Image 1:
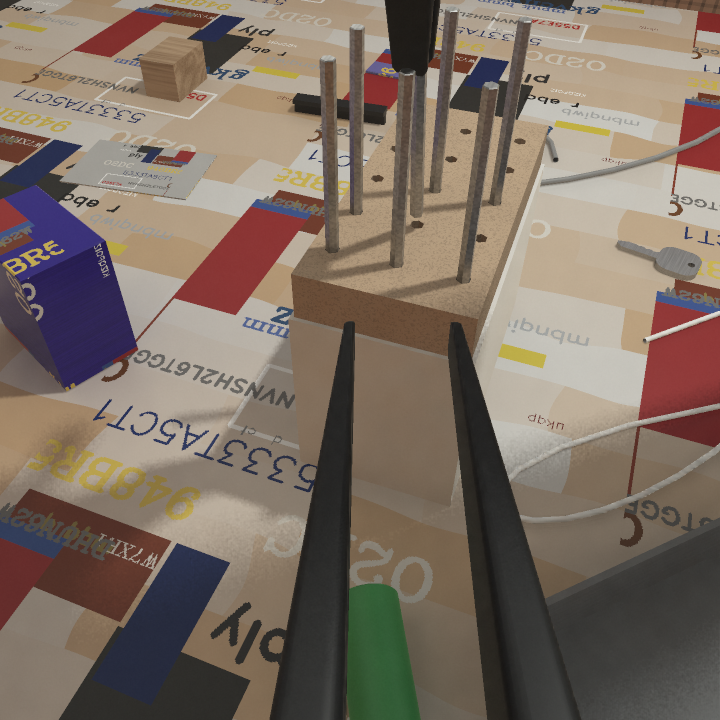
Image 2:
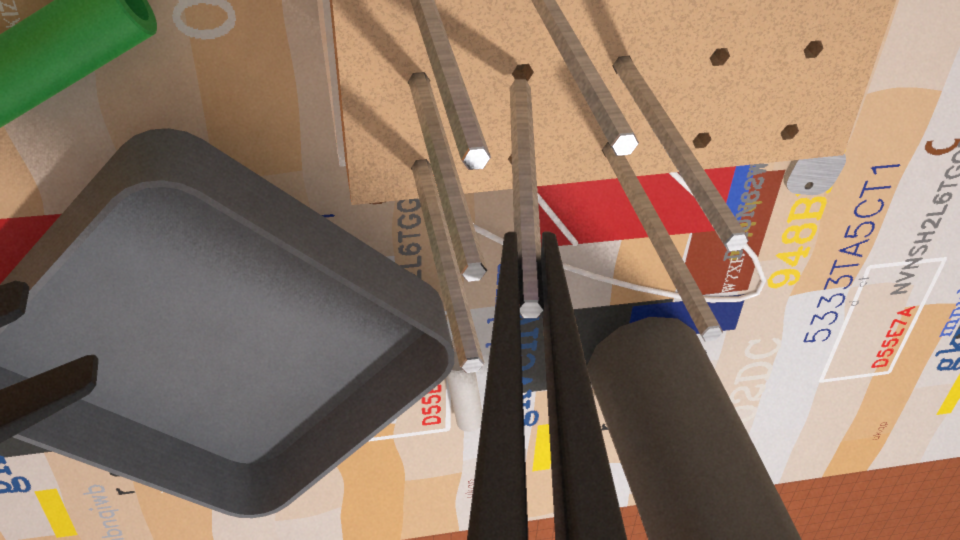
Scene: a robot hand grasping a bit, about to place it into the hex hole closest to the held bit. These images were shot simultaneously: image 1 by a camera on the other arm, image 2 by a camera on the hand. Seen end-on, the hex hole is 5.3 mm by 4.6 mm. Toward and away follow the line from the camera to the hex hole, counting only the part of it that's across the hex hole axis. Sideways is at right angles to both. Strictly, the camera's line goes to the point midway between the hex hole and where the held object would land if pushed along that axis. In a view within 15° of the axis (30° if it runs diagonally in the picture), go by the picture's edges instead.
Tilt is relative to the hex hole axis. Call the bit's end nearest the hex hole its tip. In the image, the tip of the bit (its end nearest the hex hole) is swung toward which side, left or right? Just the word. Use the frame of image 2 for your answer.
right

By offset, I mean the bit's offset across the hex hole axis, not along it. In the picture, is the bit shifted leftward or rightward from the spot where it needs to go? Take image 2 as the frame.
It's shifted leftward.

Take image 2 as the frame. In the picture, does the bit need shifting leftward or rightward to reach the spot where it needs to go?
It needs shifting rightward.

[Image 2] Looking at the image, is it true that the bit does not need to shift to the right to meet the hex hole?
No
